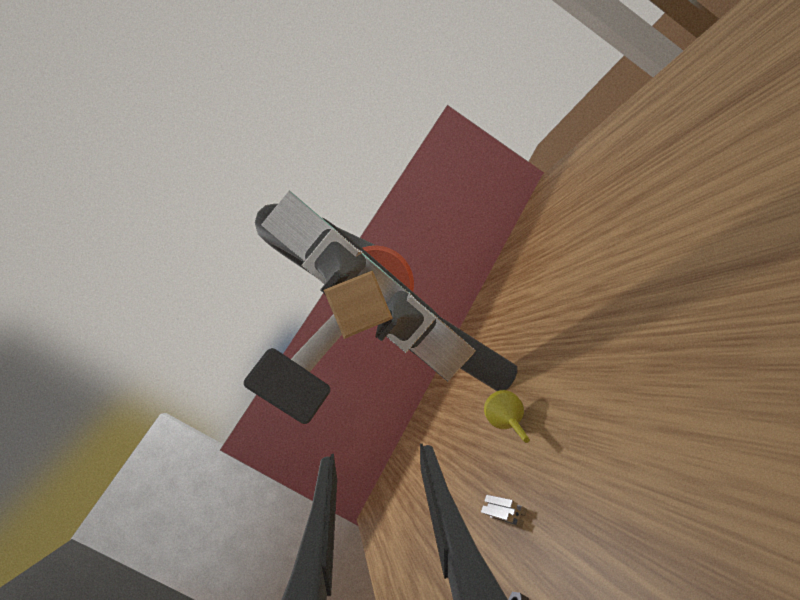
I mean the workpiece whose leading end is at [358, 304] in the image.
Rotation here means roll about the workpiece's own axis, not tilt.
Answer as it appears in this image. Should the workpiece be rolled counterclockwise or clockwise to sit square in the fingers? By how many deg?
counterclockwise, 27 degrees
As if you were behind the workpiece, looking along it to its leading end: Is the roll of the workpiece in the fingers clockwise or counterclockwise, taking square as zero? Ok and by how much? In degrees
counterclockwise, 27 degrees
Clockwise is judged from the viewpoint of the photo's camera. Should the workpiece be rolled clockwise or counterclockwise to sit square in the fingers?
counterclockwise
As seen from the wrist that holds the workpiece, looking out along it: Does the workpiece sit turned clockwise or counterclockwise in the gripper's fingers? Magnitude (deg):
counterclockwise, 27 degrees
